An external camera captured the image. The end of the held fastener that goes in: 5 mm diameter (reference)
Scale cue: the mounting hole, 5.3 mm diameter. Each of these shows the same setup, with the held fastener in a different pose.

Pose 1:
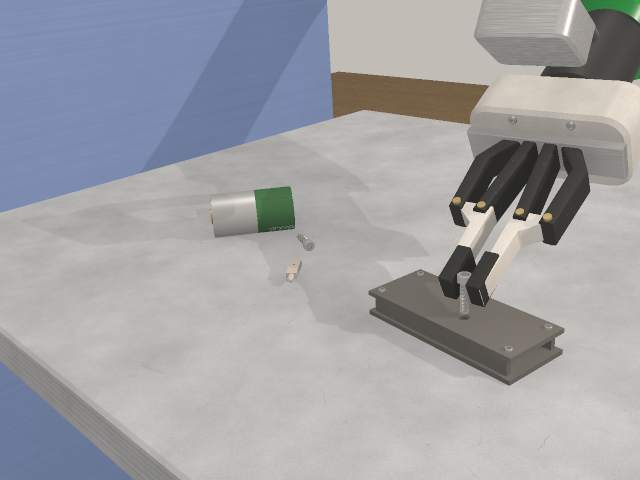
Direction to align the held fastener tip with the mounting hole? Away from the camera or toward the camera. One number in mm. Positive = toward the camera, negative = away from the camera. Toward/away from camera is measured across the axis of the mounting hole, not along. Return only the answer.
1.1
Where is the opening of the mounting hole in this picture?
[463, 317]
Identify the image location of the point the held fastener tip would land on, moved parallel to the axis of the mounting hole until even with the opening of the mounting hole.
[464, 316]
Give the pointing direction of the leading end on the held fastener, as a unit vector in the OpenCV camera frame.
[0.07, 0.93, 0.36]

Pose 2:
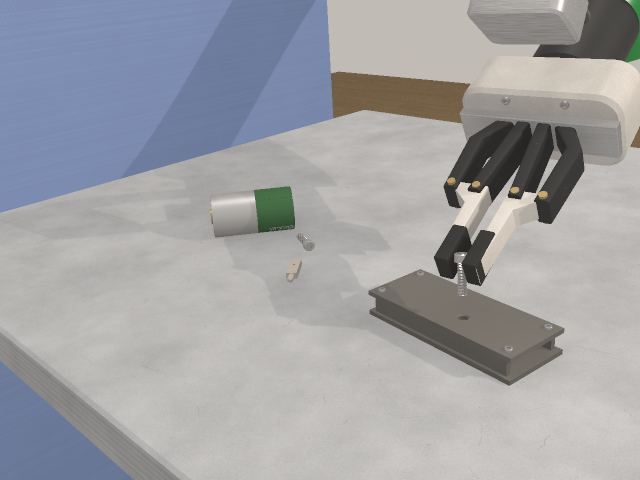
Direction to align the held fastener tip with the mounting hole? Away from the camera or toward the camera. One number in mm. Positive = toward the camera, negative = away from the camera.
-1.3
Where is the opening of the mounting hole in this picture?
[463, 317]
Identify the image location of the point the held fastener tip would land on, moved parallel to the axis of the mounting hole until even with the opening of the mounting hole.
[462, 318]
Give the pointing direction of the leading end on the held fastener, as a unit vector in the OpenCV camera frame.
[0.05, 0.98, 0.17]

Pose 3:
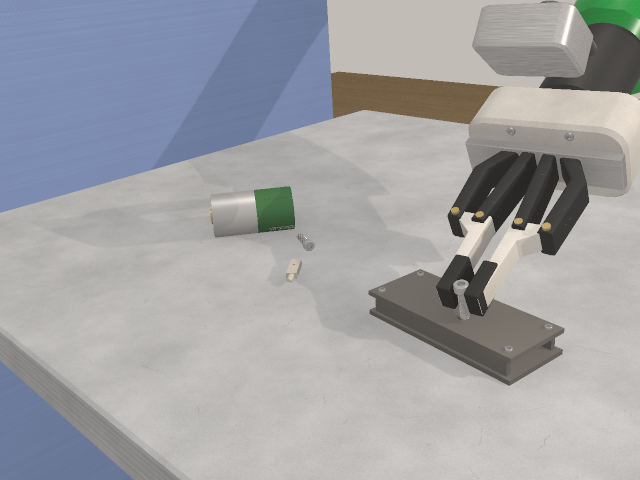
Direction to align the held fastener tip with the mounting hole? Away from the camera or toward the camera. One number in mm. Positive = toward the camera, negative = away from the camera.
-1.2
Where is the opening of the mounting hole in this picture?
[463, 317]
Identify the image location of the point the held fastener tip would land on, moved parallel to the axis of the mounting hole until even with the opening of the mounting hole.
[465, 318]
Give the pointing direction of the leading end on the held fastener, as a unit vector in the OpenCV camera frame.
[0.21, 0.83, 0.52]

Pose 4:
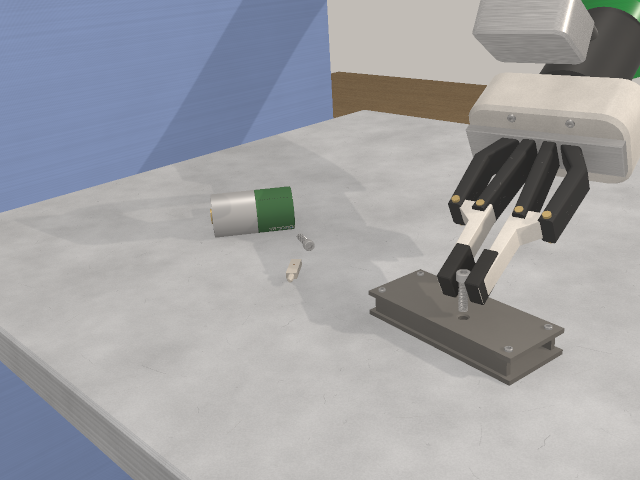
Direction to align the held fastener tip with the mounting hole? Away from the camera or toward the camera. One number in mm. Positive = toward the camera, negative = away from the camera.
0.0
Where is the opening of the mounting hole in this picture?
[463, 317]
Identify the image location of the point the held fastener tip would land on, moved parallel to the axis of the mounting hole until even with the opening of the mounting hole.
[463, 317]
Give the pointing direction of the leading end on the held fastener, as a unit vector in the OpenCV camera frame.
[0.07, 0.93, 0.37]

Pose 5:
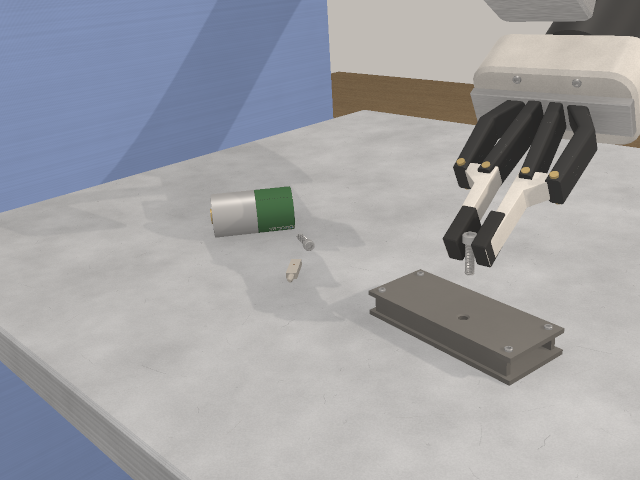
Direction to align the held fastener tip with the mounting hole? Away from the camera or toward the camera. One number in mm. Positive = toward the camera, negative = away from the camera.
2.8
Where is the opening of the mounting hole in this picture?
[463, 317]
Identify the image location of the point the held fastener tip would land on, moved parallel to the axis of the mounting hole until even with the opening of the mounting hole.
[468, 314]
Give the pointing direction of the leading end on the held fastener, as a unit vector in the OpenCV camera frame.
[0.07, 0.93, 0.37]
